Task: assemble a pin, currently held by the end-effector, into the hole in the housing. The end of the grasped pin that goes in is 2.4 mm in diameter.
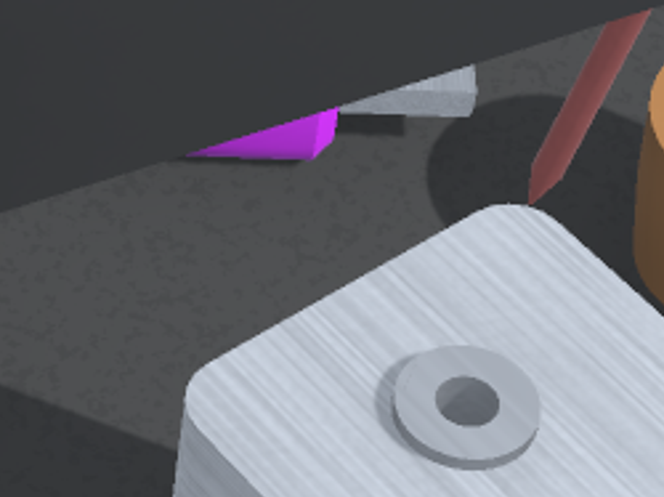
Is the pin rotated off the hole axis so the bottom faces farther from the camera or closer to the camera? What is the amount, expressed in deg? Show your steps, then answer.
If it were straight, the pin would be seen about 44° from end-on
It's seen about 49° from end-on
Its rear end leans 49 - 44 = 5° farther from the camera, so its bottom points closer to the camera
So: Closer, 5°

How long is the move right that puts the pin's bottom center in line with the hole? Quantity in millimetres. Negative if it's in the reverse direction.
-1.1

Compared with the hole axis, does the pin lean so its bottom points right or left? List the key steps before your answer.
Bottom at x=530, y=202
10 mm back along its center line: x=578, y=111
If it were straight, that would be at x=552, y=112
The difference has a component of 25.1 px right
At about 13.72 px/mm, that's 25.1 / 13.72 = 1.8 mm
Its rear end leans asin(1.8 / 10) = 10° that way, so its bottom points left
So: Left

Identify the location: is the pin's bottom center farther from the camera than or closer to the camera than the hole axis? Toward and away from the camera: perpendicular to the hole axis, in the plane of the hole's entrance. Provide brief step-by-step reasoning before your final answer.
Bottom at x=530, y=202, hole at x=467, y=401
Gap along the axis ≈ 26.7 mm
Pushed straight in, it lands at x=477, y=417
Its miss has a component of 13.2 px closer to the camera
Scale that way ≈ 9.21 px/mm
Offset = 13.2 / 9.21 = 1.4 mm
So: Closer
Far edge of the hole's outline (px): x=473, y=377
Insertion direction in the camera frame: [0.00, 0.64, 0.77]
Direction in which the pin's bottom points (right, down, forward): [-0.20, 0.64, 0.74]
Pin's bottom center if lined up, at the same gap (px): x=518, y=186
